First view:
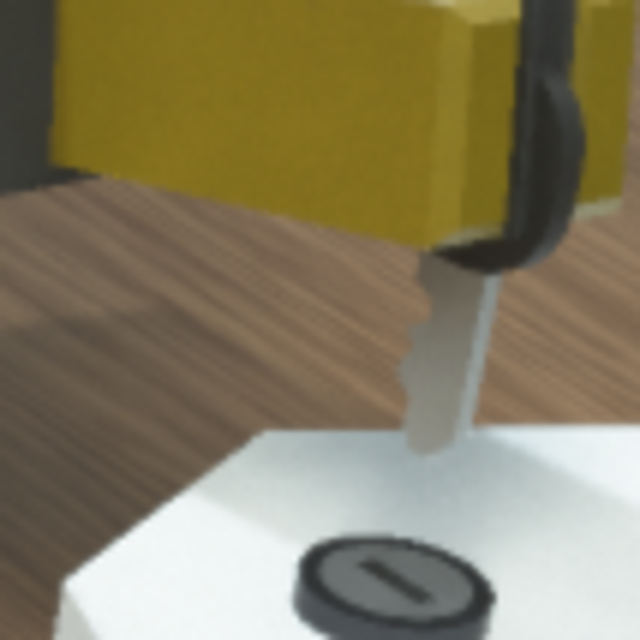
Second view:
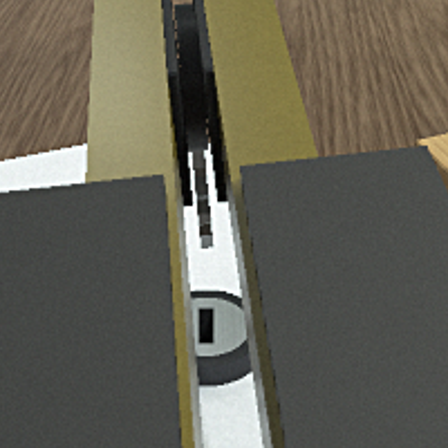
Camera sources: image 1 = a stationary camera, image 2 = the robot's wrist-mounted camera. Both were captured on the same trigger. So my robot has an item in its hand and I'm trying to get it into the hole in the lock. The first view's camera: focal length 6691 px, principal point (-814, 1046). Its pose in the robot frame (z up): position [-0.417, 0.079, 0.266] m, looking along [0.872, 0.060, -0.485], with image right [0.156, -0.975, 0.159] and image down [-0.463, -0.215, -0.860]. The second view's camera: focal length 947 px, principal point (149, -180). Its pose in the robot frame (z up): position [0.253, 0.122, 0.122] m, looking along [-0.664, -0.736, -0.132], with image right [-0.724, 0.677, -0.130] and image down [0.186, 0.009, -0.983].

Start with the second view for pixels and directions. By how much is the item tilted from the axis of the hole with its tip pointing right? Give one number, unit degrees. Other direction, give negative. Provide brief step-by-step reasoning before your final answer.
Tip at (206, 243)
30 mm back along its center line: (190, 69)
If it were straight, that would be at (199, 63)
The difference has a component of 9.5 px left
At about 6.5 px/mm, that's 9.5 / 6.5 = 1.5 mm
Its back end leans asin(1.5 / 30) = 3° that way, so its tip points right
So: 3
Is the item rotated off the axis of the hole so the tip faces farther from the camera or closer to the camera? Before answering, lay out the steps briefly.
Tip at (206, 243)
30 mm back along its center line: (190, 69)
If it were straight, that would be at (199, 63)
The difference has a component of 4.6 px closer to the camera
At about 2.58 px/mm, that's 4.6 / 2.58 = 1.8 mm
Its back end leans asin(1.8 / 30) = 3° that way, so its tip points farther from the camera
So: Farther
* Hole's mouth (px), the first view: (396, 581)
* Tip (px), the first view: (423, 451)
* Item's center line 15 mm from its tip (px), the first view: (453, 297)
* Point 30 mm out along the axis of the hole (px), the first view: (457, 288)
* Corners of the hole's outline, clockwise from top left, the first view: (354, 564), (375, 558), (437, 599), (417, 604)
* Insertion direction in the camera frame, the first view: [-0.09, 0.84, 0.53]
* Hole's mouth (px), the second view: (206, 325)
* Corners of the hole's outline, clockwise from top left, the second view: (198, 308), (214, 308), (214, 344), (197, 344)
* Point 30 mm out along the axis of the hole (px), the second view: (198, 150)
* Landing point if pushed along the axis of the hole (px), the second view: (210, 323)
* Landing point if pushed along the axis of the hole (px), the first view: (395, 585)
